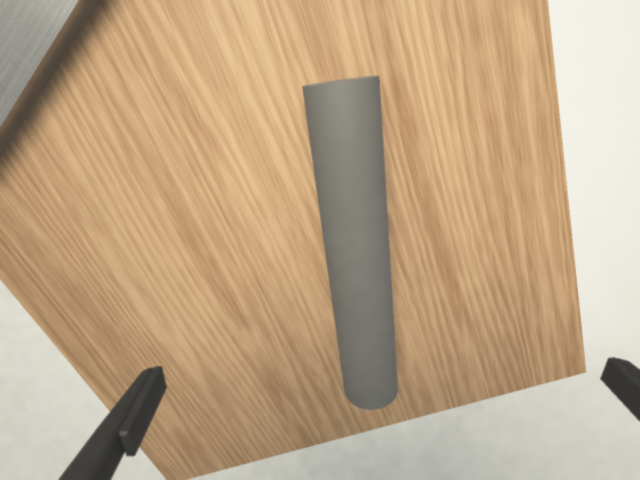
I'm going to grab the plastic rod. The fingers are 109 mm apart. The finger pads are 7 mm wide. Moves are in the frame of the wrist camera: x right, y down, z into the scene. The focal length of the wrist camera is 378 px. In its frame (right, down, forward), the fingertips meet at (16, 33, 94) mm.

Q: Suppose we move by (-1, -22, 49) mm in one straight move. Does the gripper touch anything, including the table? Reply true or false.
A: false
